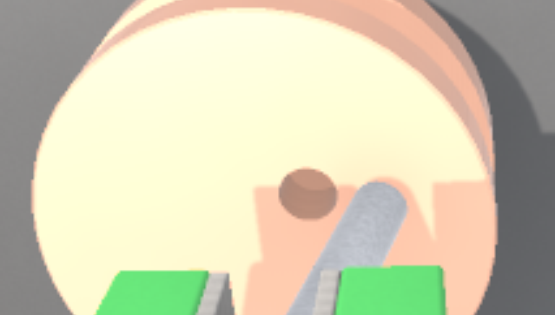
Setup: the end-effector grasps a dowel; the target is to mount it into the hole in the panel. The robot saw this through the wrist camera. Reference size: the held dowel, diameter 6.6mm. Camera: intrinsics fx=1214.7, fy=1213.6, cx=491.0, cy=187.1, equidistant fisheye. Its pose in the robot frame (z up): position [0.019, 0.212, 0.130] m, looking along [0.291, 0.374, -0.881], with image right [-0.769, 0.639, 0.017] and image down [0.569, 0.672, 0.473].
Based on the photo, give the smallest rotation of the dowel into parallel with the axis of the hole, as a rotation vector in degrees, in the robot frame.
[-7, -10, 0]
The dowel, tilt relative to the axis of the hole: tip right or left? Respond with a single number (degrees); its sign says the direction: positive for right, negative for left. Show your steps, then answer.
Tip at [380, 206]
10 mm back along its center line: [356, 250]
If it were straight, that would be at [374, 249]
The difference has a component of 17.6 px left
At about 8.98 px/mm, that's 17.6 / 8.98 = 2.0 mm
Its tail end leans asin(2.0 / 10) = 12° that way, so its tip points right
So: 12
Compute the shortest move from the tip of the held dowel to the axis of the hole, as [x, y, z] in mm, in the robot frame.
[6.5, -6.0, 0.0]
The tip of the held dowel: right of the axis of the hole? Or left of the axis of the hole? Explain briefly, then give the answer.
Tip at [380, 206], hole at [307, 194]
Gap along the axis ≈ 2.0 mm
Pushed straight in, it lands at [381, 197]
Its miss has a component of 72.8 px right
Scale that way ≈ 8.33 px/mm
Offset = 72.8 / 8.33 = 8.7 mm
So: Right
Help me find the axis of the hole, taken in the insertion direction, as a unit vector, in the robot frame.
[0.00, 0.00, -1.00]
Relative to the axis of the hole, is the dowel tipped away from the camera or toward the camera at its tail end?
Away
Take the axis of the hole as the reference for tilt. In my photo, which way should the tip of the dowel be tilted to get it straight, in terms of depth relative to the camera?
Away from the camera
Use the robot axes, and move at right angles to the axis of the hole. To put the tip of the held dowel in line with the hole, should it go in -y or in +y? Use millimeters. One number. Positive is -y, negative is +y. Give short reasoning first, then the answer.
Move right ≈ -8.7 mm, along [-0.61, 0.79, 0.00]
Move away from the camera ≈ 1.4 mm, along [0.79, 0.61, 0.00]
y: -8.7 × 0.79 + 1.4 × 0.61 = -6.0 mm
So: 6.0
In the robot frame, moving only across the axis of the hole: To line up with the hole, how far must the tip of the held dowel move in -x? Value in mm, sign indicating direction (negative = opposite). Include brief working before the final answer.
Move right ≈ -8.7 mm, along [-0.61, 0.79, 0.00]
Move away from the camera ≈ 1.4 mm, along [0.79, 0.61, 0.00]
x: -8.7 × -0.61 + 1.4 × 0.79 = 6.4 mm
So: -6.4
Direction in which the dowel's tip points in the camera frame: [0.19, -0.48, 0.85]
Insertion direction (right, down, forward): [-0.02, -0.47, 0.88]
